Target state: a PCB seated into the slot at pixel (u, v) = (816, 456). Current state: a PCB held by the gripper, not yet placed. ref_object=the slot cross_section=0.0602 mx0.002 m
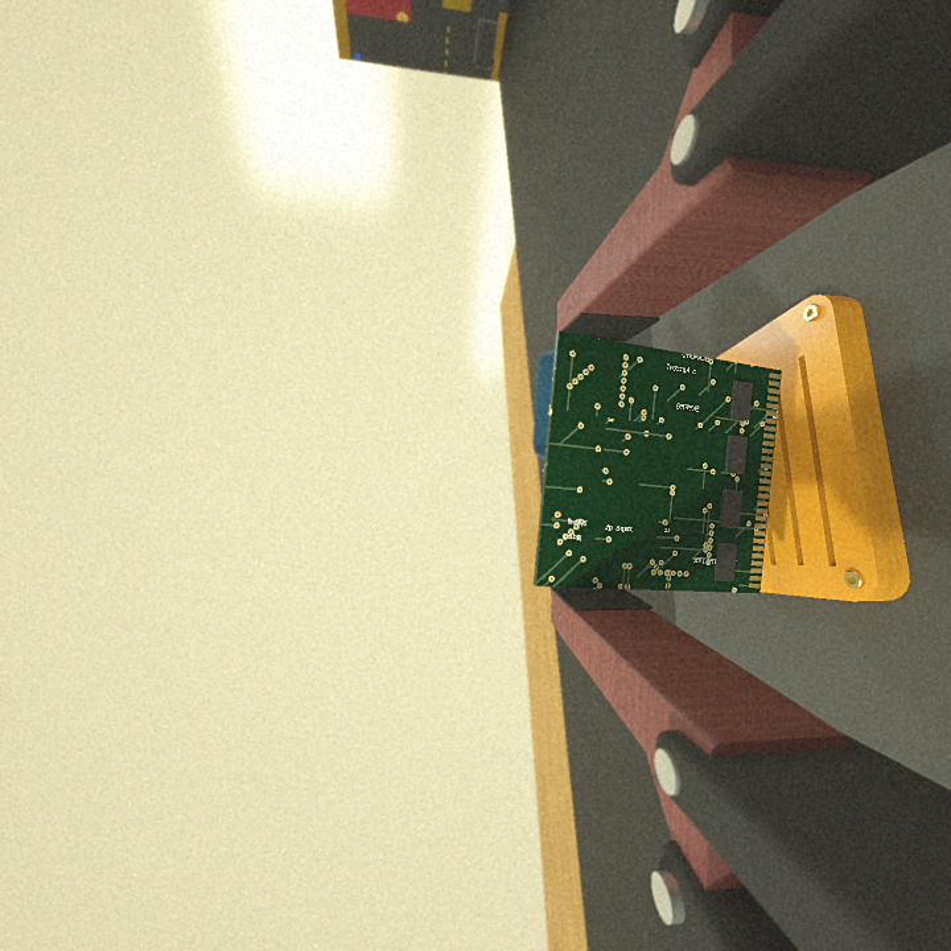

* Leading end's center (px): (768, 482)
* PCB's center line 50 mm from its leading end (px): (601, 464)
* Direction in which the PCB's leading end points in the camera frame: [0.97, 0.09, 0.23]
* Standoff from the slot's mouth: 17 mm
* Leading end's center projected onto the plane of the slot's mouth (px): (825, 483)
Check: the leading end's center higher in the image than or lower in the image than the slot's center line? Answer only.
Lower
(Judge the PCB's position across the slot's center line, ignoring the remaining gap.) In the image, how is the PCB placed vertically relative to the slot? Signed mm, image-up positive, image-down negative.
-7 mm
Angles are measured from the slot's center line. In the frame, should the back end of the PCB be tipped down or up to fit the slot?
down
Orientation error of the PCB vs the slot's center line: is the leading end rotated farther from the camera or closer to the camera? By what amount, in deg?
Farther, 5.5°
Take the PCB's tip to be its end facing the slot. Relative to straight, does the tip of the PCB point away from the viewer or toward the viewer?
away
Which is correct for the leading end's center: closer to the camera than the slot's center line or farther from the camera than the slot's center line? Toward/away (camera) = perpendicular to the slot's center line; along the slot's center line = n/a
Closer
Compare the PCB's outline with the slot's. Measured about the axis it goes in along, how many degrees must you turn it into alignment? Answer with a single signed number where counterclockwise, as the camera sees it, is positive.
+11.7 degrees
